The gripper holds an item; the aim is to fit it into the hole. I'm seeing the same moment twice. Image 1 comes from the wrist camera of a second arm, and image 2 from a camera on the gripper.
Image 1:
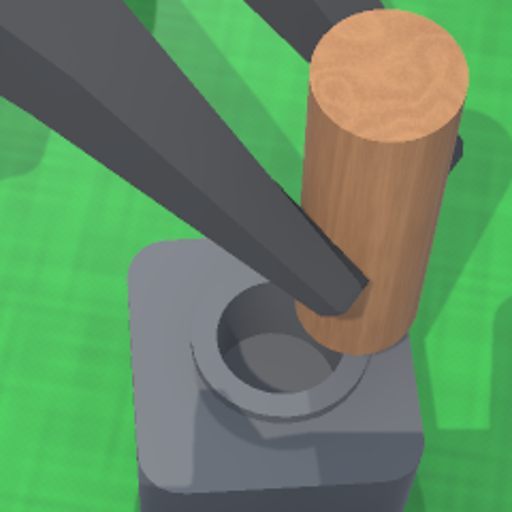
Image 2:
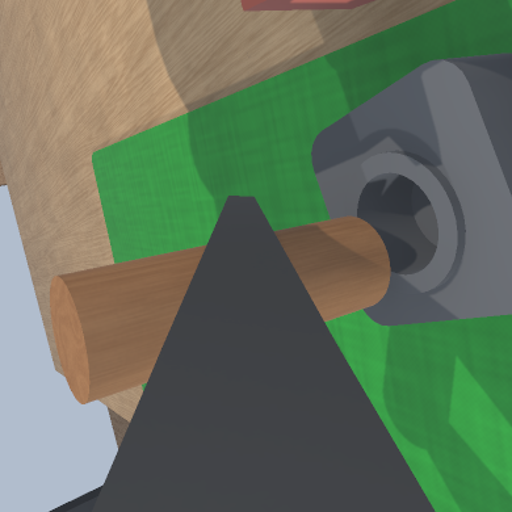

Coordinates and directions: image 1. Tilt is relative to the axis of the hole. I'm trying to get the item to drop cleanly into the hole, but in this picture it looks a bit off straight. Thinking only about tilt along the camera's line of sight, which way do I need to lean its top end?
Away from the camera
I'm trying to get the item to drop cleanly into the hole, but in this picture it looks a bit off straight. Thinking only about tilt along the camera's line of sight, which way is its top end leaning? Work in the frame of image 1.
Toward the camera
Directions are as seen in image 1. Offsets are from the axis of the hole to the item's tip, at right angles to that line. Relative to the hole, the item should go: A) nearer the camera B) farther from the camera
A
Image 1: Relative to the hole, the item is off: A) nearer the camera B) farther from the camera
B
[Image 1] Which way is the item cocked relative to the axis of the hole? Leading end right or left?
Right
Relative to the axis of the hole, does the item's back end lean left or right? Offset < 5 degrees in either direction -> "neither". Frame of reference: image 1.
neither
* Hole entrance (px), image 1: (281, 336)
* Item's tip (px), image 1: (356, 298)
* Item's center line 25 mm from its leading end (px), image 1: (365, 234)
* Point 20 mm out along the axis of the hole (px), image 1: (288, 282)
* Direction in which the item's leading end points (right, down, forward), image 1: [0.00, 0.38, 0.92]
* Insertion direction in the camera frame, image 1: [-0.04, 0.44, 0.90]
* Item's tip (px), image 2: (354, 261)
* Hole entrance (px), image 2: (394, 224)
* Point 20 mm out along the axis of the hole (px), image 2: (331, 244)
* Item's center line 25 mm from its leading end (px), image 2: (277, 282)
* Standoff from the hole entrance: 3 mm
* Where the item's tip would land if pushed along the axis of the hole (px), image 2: (362, 259)
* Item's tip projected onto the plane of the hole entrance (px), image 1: (354, 306)
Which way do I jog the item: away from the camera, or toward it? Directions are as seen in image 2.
toward
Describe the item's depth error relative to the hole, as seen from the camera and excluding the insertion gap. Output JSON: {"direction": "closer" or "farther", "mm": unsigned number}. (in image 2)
{"direction": "farther", "mm": 15}
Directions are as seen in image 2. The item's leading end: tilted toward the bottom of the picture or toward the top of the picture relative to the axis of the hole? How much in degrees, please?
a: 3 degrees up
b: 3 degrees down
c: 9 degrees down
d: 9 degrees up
b
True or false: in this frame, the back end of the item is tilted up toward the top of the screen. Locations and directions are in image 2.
True
